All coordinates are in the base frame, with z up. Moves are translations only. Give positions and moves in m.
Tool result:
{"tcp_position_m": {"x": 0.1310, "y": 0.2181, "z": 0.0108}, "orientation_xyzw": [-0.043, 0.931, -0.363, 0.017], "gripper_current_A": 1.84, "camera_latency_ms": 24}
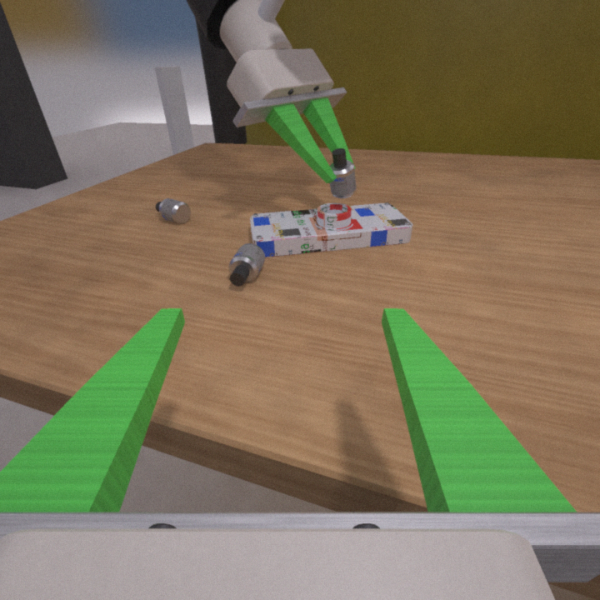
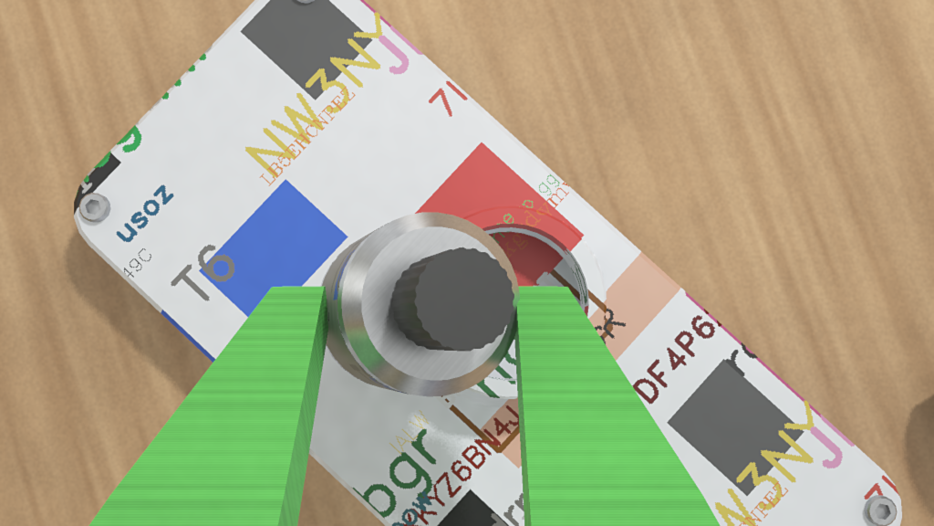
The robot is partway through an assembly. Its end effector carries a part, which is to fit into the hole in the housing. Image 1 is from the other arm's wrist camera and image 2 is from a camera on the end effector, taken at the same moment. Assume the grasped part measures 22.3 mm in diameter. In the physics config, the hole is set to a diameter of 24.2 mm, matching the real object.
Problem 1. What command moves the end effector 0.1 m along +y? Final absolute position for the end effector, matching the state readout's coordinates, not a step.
{"x": 0.1310, "y": 0.3181, "z": 0.0108}

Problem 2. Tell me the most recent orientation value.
[-0.043, 0.931, -0.363, 0.017]
